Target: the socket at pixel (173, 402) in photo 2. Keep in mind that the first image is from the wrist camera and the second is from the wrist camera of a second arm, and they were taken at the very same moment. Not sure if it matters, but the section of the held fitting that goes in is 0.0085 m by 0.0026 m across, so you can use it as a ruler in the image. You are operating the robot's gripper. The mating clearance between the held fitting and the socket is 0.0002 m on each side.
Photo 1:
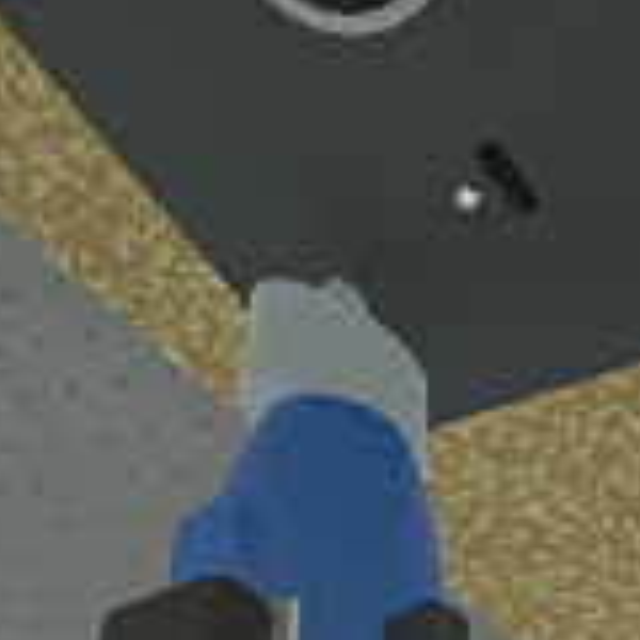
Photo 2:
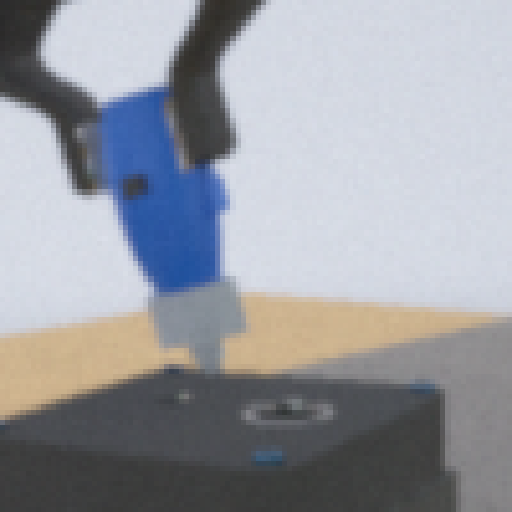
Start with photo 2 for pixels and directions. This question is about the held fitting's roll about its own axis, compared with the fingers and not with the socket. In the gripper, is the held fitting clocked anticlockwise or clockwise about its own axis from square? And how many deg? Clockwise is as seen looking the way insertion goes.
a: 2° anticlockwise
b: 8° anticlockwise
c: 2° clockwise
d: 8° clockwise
b
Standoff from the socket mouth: 2.4 mm
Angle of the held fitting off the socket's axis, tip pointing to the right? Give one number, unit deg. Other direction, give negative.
13
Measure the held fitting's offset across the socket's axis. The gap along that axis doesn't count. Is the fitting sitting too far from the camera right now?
Yes
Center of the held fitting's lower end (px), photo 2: [213, 372]
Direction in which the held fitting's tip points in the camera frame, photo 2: [0.28, 0.94, 0.19]
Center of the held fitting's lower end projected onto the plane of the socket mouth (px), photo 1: [351, 276]
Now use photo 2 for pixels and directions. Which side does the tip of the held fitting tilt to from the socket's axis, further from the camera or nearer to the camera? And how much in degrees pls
Nearer, 1°
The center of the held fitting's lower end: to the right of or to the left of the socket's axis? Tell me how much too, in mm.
Right, 9.1 mm
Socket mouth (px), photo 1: [507, 179]
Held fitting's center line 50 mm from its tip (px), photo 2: [152, 157]
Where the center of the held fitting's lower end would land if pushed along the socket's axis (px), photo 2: [213, 382]
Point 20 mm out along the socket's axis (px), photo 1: [469, 308]
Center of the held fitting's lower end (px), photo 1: [346, 290]
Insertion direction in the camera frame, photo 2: [0.05, 0.97, 0.22]
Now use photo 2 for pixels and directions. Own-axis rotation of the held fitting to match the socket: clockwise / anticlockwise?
Clockwise
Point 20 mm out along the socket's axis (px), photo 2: [169, 309]
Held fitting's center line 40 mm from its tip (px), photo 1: [323, 629]
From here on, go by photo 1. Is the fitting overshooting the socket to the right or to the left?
left
